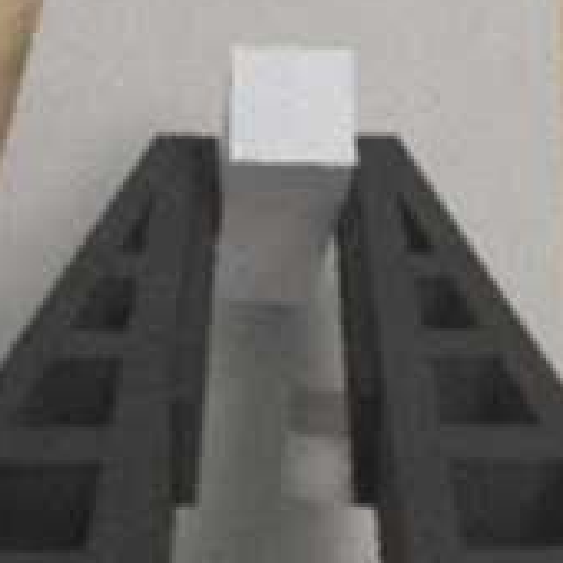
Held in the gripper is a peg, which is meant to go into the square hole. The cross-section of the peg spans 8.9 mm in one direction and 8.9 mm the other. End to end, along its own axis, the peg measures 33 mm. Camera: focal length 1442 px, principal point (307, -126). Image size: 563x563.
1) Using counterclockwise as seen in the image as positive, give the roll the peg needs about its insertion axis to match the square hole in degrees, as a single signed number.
-7
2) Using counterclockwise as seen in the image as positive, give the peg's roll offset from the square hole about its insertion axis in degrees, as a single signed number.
7
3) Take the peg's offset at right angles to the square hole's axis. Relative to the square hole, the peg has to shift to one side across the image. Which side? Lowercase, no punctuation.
right
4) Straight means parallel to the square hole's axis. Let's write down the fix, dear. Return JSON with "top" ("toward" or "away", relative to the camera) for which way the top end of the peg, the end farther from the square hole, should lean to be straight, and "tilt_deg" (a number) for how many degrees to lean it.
{"top": "away", "tilt_deg": 7}
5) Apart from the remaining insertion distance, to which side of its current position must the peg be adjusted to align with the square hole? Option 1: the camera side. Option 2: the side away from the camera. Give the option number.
1
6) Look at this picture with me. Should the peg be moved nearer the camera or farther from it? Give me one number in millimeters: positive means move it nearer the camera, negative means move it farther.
+13.8 mm
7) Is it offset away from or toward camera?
Away
